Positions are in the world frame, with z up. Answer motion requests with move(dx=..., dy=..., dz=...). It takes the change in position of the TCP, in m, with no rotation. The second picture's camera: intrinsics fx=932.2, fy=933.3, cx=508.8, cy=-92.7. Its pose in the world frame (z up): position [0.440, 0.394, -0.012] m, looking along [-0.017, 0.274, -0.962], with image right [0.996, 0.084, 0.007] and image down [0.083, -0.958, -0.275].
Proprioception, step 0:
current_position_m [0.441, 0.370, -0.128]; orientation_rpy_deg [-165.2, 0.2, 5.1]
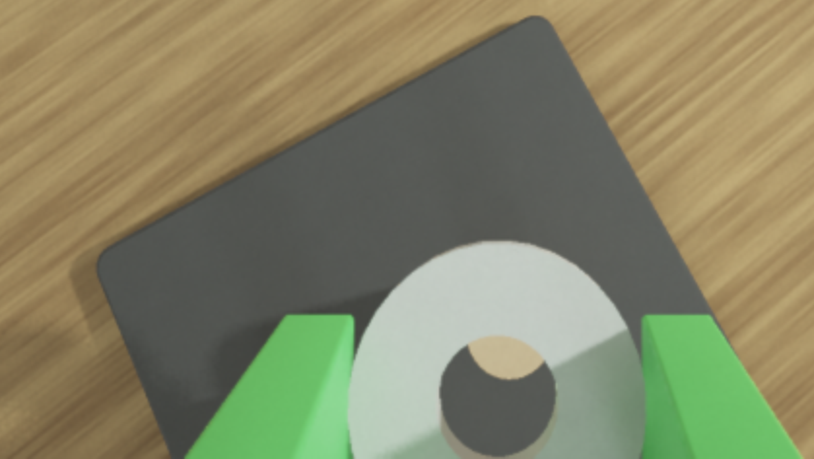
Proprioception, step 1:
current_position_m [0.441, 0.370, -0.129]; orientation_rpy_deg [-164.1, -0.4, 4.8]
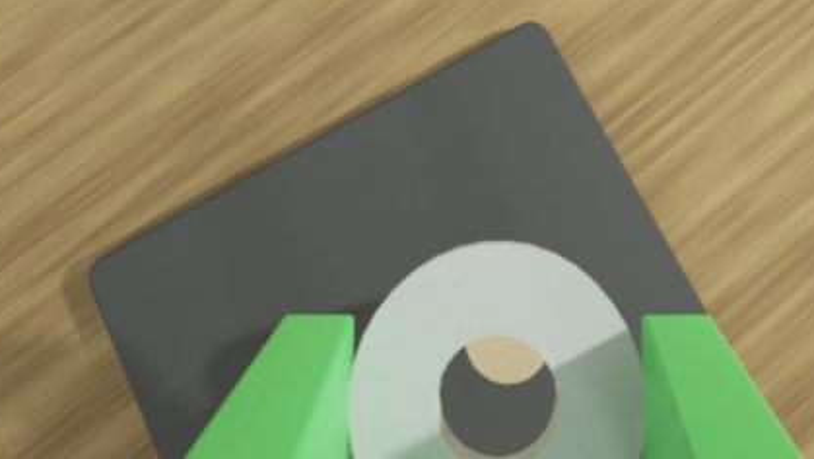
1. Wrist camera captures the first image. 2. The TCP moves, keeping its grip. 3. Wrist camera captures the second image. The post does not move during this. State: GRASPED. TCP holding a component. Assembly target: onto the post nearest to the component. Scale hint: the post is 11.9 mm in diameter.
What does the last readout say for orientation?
[-164.1, -0.4, 4.8]

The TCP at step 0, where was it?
[0.441, 0.370, -0.128]

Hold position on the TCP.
move(dx=0.000, dy=0.000, dz=0.000)

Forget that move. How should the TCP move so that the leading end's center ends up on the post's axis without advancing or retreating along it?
move(dx=0.001, dy=0.003, dz=0.000)
